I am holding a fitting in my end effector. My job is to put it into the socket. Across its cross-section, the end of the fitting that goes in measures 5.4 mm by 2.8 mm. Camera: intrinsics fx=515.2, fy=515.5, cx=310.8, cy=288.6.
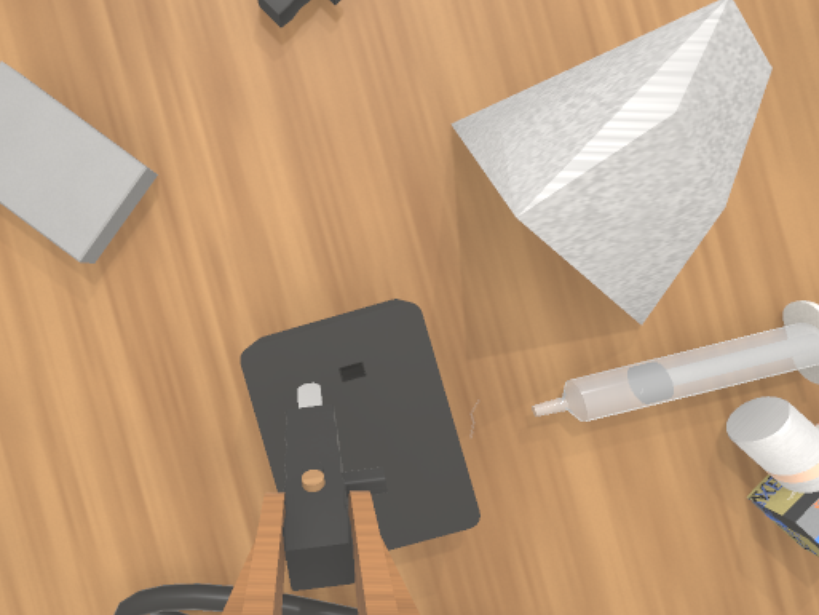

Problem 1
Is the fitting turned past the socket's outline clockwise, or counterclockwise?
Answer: clockwise
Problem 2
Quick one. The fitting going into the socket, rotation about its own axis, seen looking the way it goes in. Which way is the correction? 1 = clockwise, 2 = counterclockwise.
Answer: 2
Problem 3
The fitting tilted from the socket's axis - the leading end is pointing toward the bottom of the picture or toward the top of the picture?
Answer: Up
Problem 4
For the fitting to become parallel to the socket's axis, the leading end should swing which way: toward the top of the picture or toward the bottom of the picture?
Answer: Down
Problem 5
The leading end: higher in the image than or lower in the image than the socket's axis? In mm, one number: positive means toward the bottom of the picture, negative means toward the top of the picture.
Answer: 2
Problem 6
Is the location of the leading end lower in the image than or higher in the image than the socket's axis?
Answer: Lower
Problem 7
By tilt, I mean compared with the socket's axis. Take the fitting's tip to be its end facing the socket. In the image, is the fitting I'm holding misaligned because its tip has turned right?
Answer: No
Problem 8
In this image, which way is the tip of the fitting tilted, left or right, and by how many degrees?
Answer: Left, 4 degrees
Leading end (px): [309, 385]
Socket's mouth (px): [352, 372]
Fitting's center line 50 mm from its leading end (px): [319, 551]
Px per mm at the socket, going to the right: 3.9
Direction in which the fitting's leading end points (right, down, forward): [-0.03, -0.33, 0.94]
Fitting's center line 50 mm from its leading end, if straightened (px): [295, 453]
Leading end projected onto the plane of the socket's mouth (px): [310, 380]
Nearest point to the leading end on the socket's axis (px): [353, 376]
